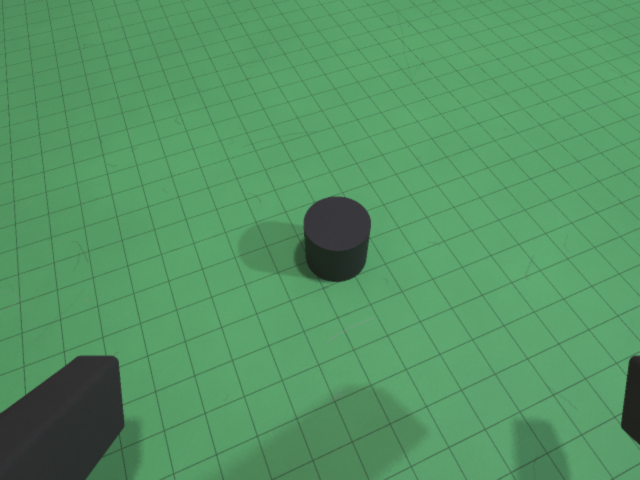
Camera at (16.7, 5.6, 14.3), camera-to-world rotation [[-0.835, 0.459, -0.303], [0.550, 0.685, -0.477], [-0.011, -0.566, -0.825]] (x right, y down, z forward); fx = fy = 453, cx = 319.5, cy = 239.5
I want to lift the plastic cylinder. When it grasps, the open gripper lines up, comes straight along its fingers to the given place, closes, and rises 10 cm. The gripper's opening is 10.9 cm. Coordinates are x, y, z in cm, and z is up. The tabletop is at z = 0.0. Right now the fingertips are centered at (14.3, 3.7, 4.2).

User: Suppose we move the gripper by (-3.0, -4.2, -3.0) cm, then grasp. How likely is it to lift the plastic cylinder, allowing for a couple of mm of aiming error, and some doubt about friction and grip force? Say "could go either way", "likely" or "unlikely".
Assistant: unlikely

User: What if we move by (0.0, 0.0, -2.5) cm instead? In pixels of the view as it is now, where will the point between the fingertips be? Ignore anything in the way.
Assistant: (363, 419)

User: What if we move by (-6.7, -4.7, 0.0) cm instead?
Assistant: (451, 145)

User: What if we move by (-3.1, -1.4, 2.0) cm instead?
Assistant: (454, 229)

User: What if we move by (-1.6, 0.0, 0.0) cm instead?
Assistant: (426, 354)
